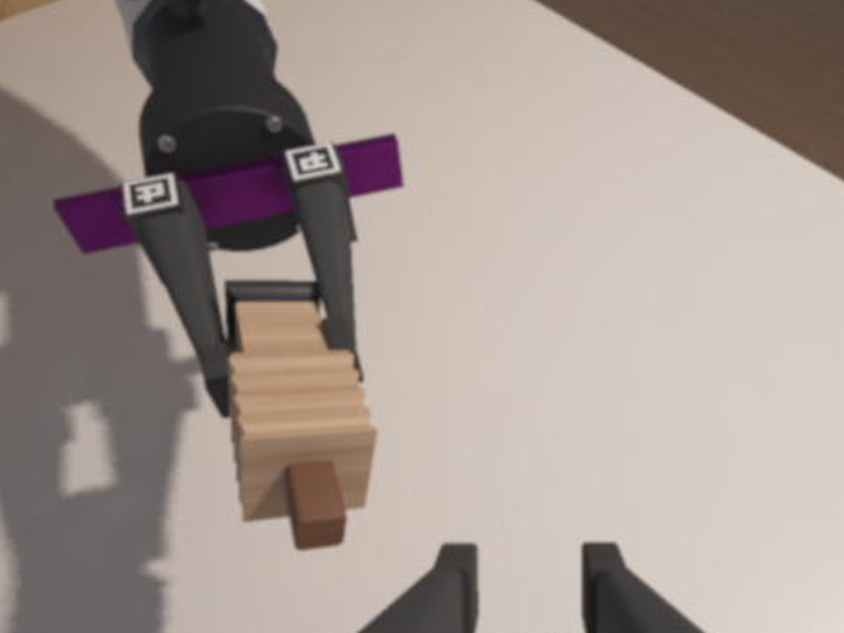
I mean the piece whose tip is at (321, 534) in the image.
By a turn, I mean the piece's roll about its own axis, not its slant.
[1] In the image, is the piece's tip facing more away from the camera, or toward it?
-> toward

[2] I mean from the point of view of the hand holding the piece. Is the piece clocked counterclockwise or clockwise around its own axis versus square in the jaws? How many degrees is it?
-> counterclockwise, 17°

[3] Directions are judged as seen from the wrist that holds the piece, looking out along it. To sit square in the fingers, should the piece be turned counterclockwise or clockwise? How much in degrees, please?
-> clockwise, 17°

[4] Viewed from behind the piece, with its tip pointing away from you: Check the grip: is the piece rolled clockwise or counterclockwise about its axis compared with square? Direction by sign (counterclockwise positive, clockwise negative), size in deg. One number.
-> 17

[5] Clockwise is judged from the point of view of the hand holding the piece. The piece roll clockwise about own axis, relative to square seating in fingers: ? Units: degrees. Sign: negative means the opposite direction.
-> -17
